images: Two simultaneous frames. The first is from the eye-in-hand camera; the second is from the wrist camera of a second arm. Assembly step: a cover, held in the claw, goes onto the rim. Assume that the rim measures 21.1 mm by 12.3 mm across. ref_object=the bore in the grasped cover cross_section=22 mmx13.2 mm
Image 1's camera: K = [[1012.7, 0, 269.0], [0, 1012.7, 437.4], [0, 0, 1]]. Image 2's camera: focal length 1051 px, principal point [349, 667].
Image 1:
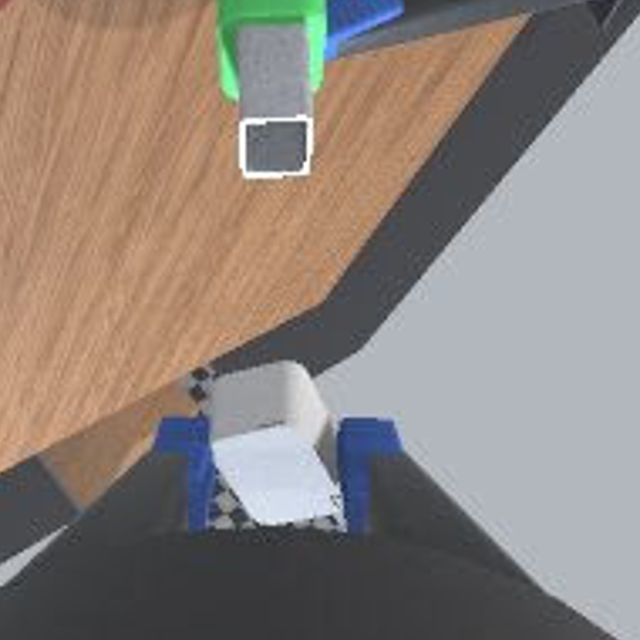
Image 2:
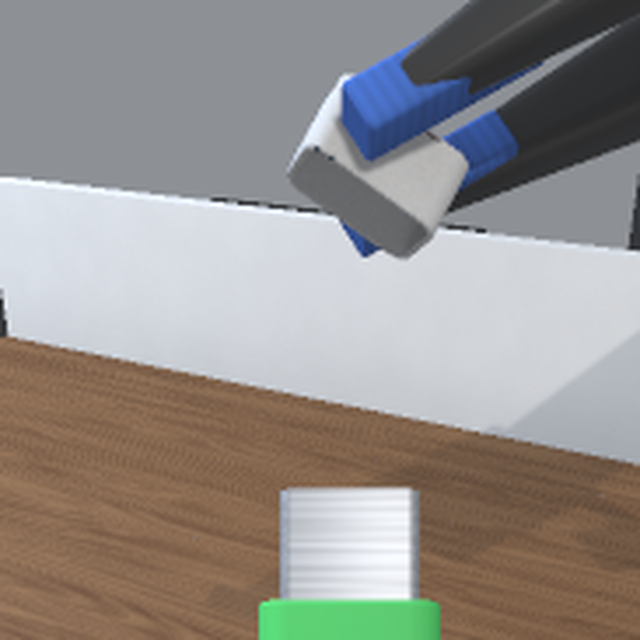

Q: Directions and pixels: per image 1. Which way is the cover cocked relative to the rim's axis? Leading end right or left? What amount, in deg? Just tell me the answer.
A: 3° right
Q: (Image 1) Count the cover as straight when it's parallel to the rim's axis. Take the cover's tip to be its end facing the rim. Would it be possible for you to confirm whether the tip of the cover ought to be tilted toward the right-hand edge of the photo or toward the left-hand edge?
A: It ought to be tilted toward the left-hand edge.
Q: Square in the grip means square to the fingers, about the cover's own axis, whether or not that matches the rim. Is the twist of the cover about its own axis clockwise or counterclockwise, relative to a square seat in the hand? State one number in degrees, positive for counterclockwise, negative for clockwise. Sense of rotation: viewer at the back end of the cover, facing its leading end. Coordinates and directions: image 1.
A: 21
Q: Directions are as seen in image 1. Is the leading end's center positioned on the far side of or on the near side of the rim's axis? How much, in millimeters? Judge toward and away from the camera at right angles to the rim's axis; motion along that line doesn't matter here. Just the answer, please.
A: 1 mm to the near side
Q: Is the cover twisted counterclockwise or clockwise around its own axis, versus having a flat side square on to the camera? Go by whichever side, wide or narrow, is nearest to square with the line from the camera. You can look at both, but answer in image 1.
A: Counterclockwise
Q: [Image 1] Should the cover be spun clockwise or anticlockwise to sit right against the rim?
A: clockwise
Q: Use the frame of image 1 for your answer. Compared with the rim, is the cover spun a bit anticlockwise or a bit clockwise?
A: anticlockwise
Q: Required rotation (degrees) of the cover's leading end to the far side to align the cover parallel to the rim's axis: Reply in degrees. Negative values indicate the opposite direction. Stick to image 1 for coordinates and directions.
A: -27
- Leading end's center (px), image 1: [278, 413]
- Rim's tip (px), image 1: [276, 148]
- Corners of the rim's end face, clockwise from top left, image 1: [239, 119], [314, 116], [308, 175], [242, 177]
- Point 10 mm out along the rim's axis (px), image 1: [278, 201]
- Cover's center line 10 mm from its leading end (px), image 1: [278, 462]
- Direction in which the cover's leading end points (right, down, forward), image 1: [0.02, -0.79, 0.62]
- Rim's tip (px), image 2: [349, 498]
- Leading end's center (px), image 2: [358, 206]
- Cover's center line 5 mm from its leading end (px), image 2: [372, 180]
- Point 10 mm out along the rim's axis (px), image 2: [349, 435]
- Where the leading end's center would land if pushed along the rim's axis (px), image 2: [358, 500]
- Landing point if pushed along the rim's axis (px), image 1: [265, 145]
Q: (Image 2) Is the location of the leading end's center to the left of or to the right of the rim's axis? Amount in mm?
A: 1 mm right
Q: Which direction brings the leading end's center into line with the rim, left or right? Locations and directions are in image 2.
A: Left
